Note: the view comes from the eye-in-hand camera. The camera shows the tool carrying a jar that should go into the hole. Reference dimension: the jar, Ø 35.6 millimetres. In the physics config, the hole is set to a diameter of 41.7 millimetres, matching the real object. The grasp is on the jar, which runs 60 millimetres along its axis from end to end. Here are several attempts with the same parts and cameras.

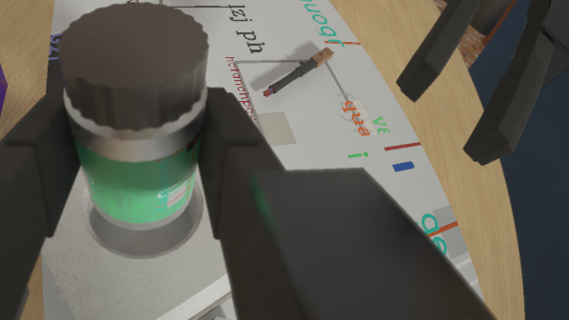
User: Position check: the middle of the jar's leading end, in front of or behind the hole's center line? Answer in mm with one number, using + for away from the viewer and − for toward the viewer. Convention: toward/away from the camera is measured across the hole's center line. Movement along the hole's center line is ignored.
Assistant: 0
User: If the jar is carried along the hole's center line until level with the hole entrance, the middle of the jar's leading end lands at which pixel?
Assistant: [142, 201]

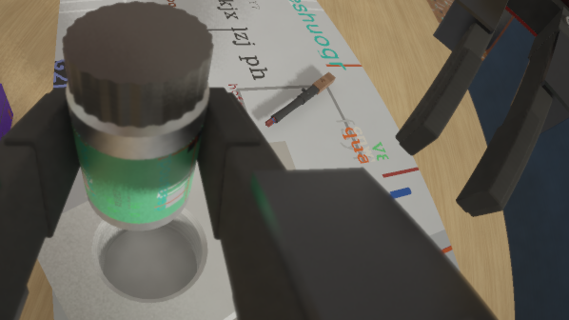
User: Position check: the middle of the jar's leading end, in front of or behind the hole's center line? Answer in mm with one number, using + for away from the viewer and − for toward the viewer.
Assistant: 11
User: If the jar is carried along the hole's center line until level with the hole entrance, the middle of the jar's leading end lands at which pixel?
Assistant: [140, 222]

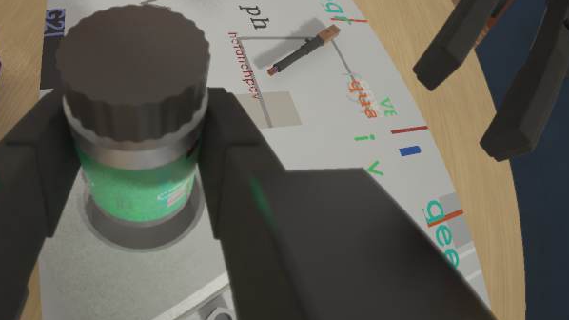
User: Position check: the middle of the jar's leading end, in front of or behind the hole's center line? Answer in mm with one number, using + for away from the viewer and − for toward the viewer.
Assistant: 3
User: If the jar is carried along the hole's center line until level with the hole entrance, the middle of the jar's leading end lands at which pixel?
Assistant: [141, 184]

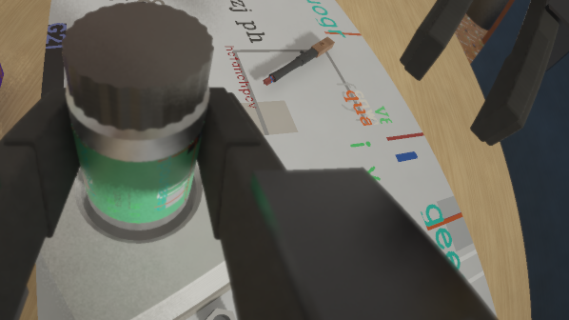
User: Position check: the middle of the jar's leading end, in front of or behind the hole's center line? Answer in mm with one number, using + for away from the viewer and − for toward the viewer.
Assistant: -2
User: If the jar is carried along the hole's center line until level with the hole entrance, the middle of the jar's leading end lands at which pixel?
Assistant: [138, 190]

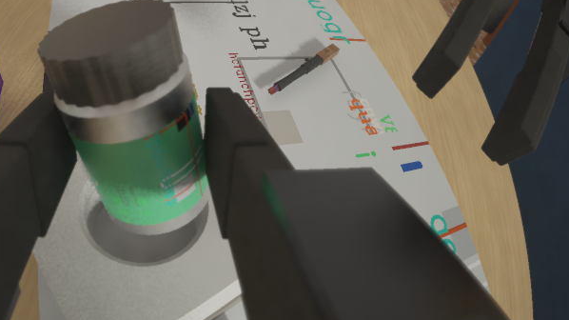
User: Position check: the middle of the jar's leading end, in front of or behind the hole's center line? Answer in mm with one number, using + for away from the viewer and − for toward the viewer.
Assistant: 1
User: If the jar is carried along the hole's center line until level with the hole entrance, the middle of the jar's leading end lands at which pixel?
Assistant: [158, 202]

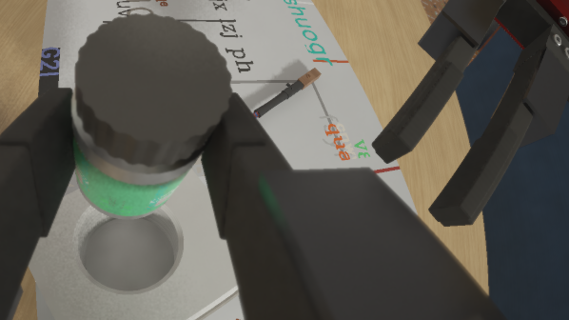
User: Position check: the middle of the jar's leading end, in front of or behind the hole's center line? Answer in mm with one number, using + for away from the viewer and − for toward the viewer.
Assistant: 15
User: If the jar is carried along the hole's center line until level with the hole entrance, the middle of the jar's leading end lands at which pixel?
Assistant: [127, 208]
